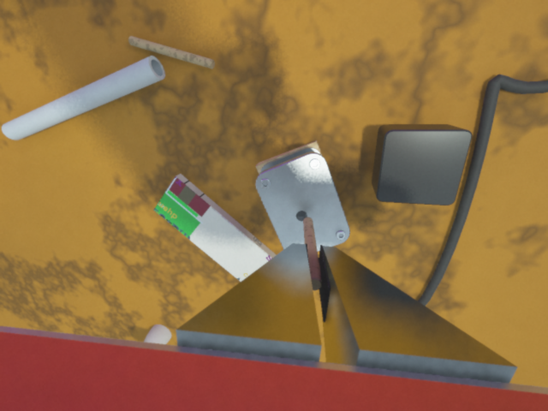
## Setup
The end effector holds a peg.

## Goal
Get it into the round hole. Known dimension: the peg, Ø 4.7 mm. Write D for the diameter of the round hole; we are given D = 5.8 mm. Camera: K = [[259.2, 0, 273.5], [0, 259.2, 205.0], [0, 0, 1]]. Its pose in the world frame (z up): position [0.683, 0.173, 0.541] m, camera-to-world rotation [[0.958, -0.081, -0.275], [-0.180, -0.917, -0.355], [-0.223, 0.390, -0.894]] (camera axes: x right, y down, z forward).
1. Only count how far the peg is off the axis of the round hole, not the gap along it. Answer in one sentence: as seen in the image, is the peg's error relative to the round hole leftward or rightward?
Its error is rightward.
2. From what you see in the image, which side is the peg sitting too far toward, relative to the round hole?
The right
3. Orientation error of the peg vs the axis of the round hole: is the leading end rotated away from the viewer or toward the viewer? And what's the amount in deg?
away, 1 deg
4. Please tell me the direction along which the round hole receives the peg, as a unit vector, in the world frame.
[-0.19, -0.04, -0.98]
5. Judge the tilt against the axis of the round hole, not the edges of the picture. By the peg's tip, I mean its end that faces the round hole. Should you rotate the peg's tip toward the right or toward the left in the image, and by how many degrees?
Toward the left, 2°
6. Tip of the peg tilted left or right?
Right
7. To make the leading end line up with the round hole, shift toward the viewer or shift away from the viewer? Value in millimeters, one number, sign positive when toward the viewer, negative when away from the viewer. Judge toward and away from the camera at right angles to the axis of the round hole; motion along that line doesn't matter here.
0.7
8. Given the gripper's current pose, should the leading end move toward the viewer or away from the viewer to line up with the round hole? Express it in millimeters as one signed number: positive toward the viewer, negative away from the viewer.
0.7
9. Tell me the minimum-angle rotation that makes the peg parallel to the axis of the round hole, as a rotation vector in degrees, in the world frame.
[1, 2, 0]
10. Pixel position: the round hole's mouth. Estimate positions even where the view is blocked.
x=301, y=215
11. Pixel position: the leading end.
x=307, y=221
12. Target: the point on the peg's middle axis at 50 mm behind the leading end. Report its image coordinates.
x=314, y=281
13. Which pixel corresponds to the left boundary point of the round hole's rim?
x=296, y=216
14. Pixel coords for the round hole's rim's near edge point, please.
x=300, y=210
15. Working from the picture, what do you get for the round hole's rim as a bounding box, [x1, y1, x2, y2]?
[296, 210, 307, 221]
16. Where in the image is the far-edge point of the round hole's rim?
x=302, y=221
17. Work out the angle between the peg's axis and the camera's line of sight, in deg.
22 deg
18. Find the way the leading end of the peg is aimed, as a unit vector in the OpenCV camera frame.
[0.08, -0.32, 0.94]
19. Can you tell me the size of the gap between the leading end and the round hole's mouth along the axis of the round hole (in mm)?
6.5 mm
